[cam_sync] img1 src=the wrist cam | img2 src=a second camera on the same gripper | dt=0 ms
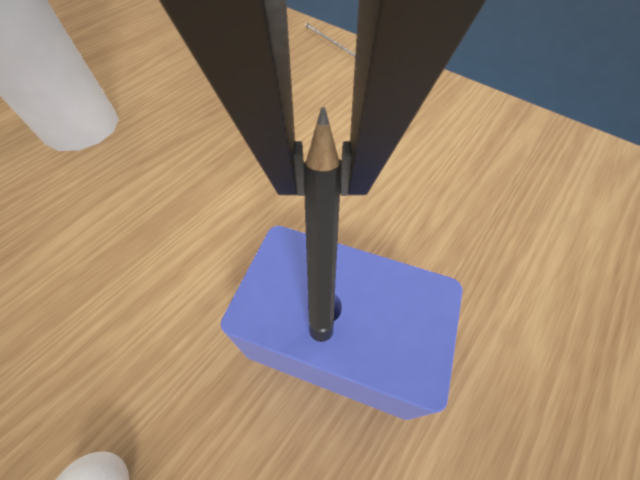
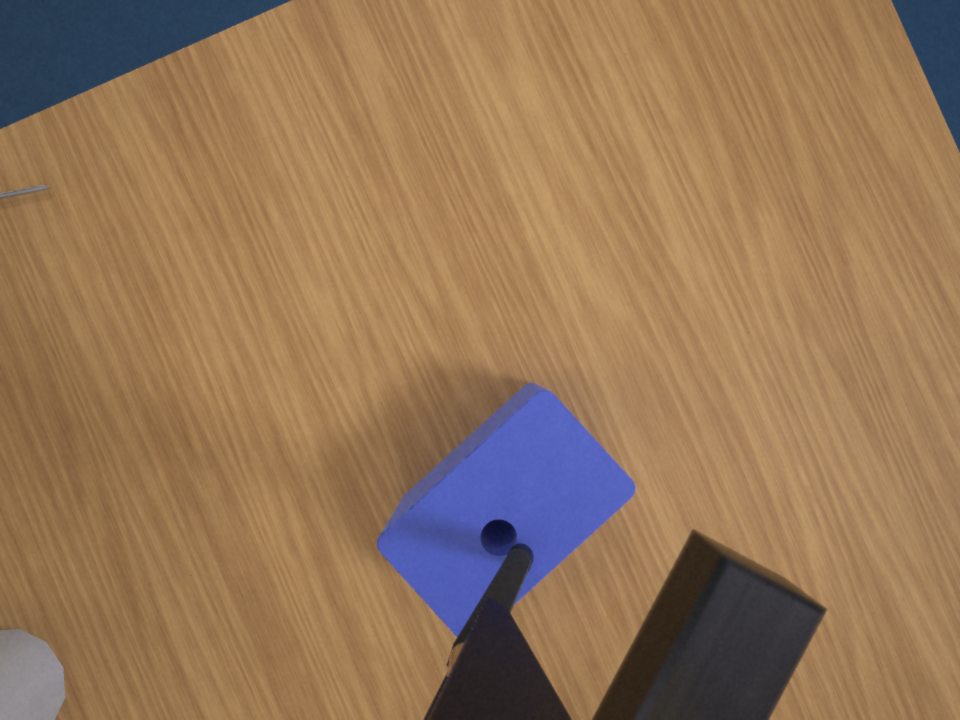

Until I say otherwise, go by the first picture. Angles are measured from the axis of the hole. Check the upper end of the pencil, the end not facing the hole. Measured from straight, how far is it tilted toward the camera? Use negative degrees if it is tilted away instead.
-15.7°
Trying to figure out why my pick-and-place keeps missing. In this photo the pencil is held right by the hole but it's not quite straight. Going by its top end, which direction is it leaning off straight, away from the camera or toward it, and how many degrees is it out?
Away from the camera, 15.7°
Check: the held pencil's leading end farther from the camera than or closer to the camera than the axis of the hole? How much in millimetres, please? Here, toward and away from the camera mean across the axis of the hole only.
Closer, 10.8 mm
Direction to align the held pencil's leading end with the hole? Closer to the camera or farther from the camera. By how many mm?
Farther, 10.8 mm
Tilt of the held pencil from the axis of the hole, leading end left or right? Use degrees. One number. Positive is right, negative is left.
-0.3
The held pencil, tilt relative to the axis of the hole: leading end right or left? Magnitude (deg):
Left, 0.3 degrees
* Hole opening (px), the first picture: (324, 307)
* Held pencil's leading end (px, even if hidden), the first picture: (321, 332)
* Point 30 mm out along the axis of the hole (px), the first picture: (325, 276)
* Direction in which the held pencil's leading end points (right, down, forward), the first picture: [-0.01, 0.74, 0.67]
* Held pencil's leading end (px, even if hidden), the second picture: (521, 555)
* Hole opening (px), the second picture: (498, 537)
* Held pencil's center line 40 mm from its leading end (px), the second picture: (500, 597)
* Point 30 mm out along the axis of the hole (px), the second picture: (501, 576)
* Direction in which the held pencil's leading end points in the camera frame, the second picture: [0.24, 0.14, 0.96]
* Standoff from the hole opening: 1.2 mm
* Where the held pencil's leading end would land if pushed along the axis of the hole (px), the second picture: (521, 554)
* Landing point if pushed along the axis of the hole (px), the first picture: (321, 333)
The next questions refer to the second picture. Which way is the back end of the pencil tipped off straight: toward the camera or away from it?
The back end is tipped toward the camera.
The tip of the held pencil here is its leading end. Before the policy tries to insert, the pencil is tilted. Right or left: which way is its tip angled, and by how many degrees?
Right, 12.5 degrees
